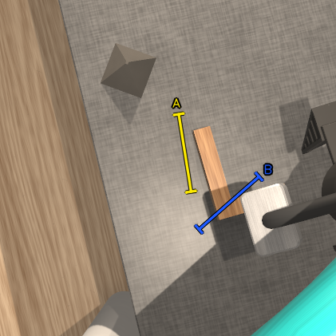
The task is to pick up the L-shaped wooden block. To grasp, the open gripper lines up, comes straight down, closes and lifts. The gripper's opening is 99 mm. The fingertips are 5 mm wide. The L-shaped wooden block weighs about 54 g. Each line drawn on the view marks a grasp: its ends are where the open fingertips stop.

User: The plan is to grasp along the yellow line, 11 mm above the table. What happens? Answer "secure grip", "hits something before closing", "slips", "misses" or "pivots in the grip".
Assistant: misses
